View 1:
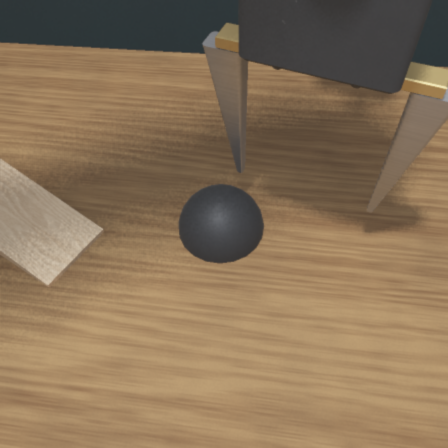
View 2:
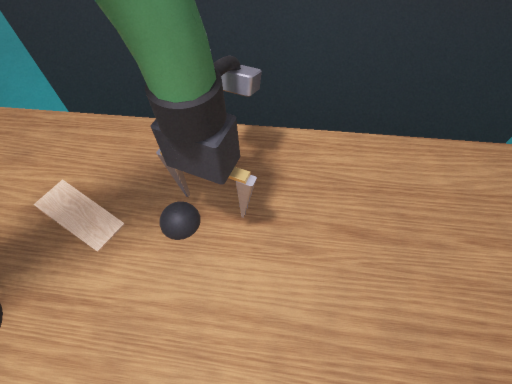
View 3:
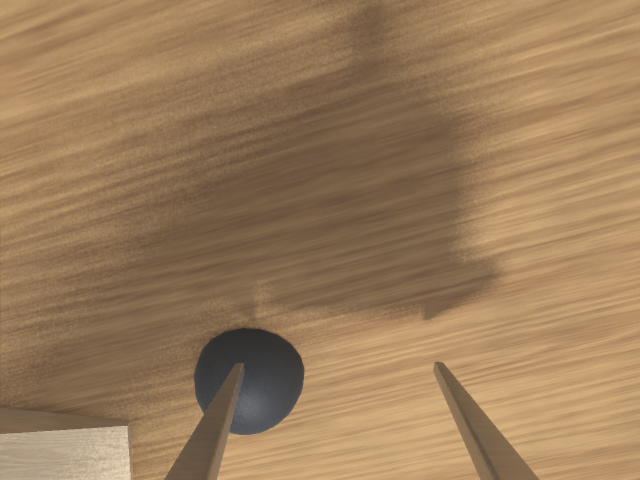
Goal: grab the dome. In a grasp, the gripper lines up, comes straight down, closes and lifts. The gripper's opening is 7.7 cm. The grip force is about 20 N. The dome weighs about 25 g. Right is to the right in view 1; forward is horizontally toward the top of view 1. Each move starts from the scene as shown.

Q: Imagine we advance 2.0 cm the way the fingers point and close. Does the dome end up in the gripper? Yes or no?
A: No

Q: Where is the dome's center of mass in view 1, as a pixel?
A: (220, 217)

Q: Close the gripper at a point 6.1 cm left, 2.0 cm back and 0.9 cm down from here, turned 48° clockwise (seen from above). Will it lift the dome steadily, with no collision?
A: No.

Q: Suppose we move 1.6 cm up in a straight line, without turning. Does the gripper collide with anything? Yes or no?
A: No

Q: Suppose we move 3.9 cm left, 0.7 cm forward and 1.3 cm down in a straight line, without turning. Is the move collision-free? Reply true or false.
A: true

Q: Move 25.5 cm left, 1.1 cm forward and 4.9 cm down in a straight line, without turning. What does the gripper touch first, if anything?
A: The dome

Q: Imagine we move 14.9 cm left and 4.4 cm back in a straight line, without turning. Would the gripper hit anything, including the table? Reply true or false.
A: false
